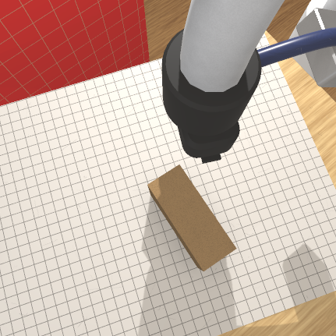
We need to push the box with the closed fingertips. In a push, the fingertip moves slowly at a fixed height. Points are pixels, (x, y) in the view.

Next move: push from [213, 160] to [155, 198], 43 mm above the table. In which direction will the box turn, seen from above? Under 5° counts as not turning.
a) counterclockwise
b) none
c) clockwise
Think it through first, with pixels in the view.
In the view, it goes mostly left.
The center of mass is at [189, 218].
The push's line passes above the center of mass.
Pushing left, above the center of mass, turns it counterclockwise.
Answer: a
